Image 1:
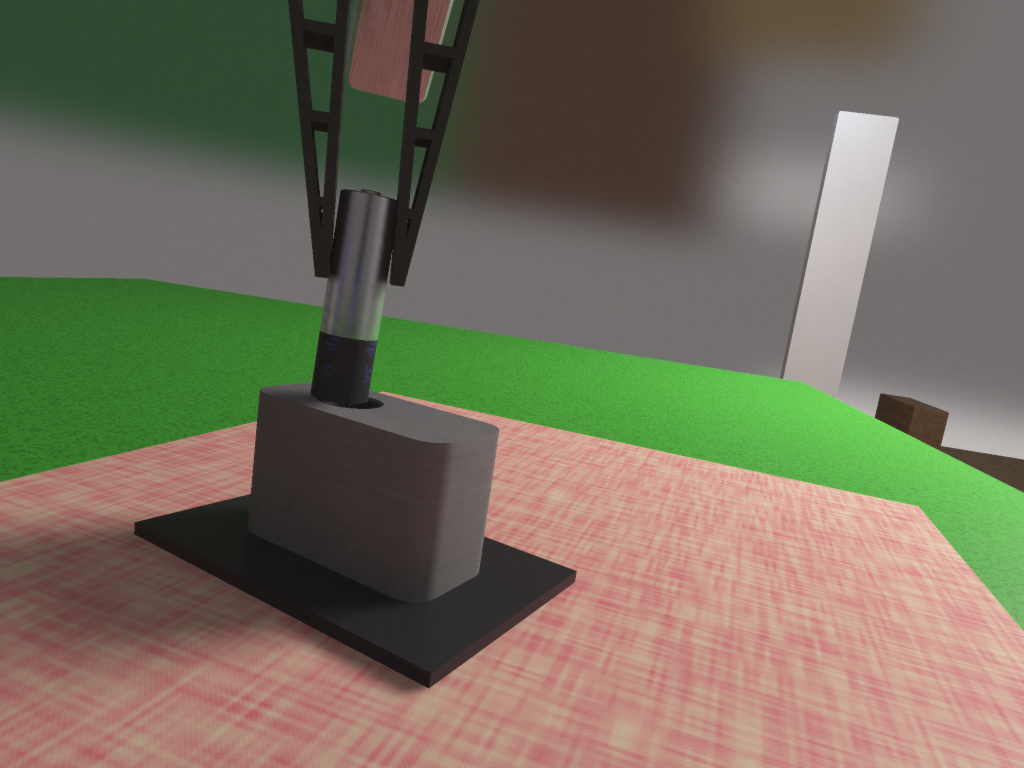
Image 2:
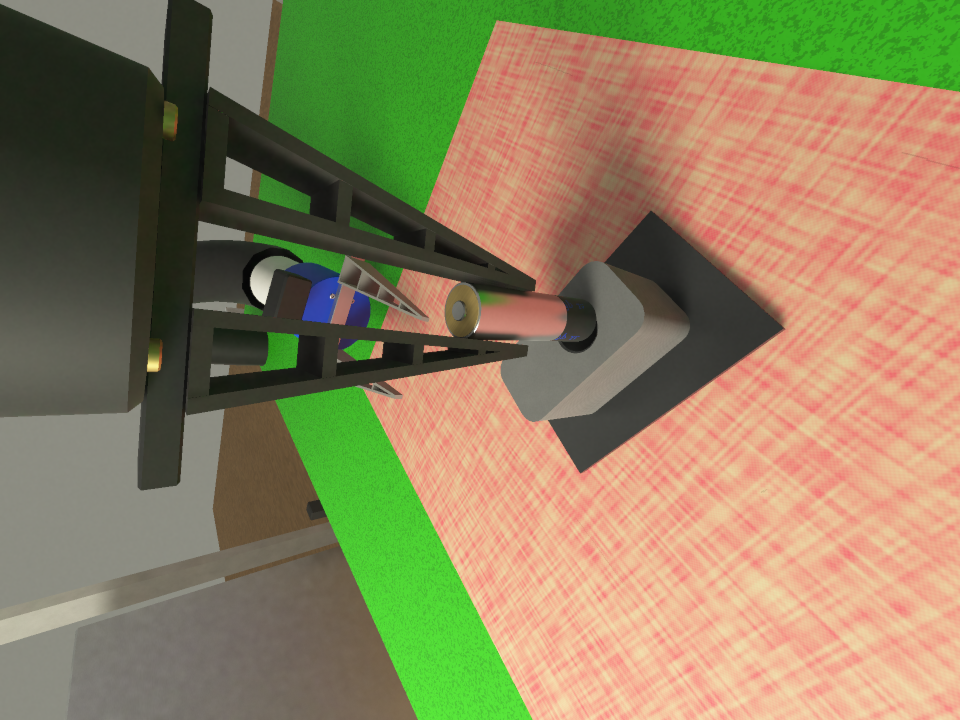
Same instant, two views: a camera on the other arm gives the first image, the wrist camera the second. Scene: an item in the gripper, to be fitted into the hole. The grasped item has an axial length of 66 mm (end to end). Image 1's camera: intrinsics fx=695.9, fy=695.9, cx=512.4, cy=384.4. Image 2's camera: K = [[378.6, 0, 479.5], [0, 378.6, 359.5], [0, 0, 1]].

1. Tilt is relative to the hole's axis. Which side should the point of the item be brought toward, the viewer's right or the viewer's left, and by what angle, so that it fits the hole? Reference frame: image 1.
The viewer's right, 3°
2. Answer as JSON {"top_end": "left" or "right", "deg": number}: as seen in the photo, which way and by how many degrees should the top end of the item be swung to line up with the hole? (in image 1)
{"top_end": "left", "deg": 3}
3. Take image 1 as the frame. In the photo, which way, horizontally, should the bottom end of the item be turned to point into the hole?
Right
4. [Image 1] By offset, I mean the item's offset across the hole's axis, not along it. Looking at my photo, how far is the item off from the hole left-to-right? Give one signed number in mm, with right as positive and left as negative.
-3.7 mm
